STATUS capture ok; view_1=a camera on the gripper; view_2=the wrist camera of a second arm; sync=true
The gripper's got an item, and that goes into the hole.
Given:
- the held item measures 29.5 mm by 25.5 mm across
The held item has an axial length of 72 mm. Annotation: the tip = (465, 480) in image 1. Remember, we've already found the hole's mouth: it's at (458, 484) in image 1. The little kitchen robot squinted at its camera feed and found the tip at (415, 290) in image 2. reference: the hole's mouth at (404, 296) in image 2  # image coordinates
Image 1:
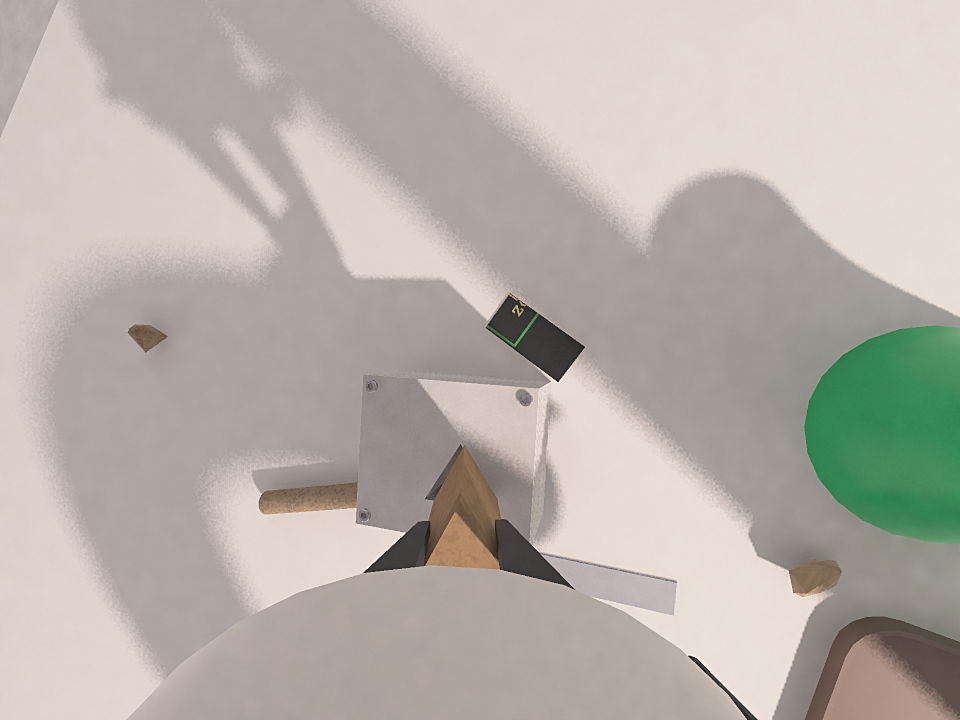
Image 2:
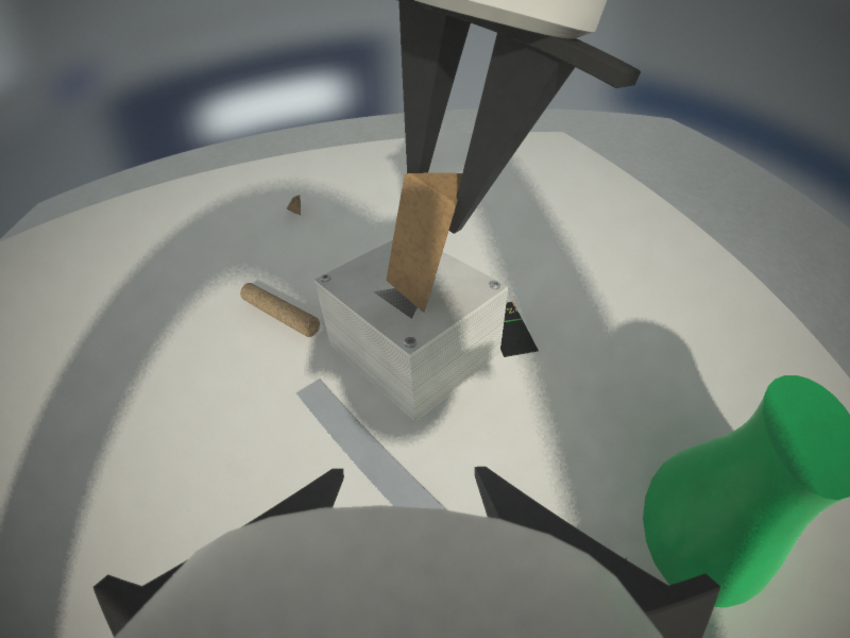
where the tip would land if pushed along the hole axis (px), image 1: (468, 477)

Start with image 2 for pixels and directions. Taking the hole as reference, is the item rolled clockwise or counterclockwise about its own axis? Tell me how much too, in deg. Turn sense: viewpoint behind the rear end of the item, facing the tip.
counterclockwise, 5°

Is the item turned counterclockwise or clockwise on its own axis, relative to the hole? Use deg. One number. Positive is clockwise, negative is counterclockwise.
-5
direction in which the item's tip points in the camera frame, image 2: [-0.18, 0.60, 0.78]
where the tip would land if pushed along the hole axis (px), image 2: (415, 297)
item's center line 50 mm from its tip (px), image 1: (462, 522)
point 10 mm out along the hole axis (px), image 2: (403, 282)

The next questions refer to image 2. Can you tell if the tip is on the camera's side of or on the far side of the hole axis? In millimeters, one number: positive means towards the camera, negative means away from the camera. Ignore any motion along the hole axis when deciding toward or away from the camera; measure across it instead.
1.3

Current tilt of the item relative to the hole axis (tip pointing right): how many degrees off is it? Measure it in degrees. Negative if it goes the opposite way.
-11

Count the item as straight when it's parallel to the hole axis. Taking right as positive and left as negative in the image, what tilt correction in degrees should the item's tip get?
11°
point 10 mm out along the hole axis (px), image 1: (451, 490)

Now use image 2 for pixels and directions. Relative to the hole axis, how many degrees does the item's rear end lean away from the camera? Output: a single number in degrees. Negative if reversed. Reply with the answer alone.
-12

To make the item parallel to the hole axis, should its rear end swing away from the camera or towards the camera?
away

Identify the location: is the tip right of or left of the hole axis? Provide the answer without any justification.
right
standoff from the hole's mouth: 4.9 mm

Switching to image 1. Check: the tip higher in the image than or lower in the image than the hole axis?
higher

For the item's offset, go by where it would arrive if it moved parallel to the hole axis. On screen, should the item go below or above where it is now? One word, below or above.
below
